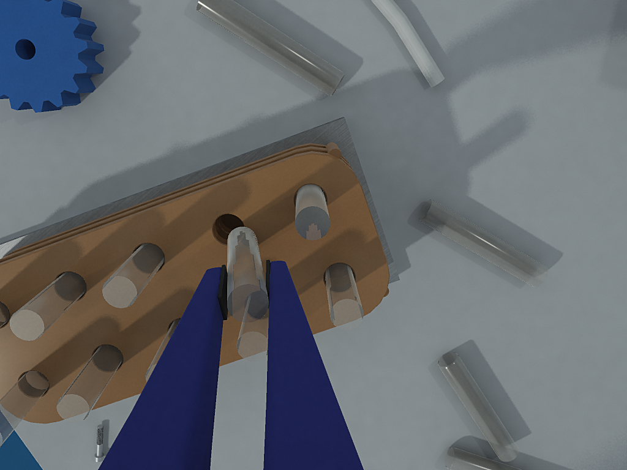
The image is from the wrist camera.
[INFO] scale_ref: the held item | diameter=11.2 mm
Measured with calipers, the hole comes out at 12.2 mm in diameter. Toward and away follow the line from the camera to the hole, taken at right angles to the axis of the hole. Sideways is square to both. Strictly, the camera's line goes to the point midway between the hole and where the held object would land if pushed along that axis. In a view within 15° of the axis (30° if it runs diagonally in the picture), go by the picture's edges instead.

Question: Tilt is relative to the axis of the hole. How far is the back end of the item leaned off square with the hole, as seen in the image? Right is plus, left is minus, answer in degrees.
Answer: 6°
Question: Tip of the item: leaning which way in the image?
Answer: Left
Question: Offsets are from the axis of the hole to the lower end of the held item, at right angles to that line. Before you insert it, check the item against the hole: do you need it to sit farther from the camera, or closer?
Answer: Closer
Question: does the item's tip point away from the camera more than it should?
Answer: yes
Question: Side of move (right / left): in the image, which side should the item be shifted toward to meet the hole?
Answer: Left
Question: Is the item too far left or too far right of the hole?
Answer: right
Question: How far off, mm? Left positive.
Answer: -6 mm
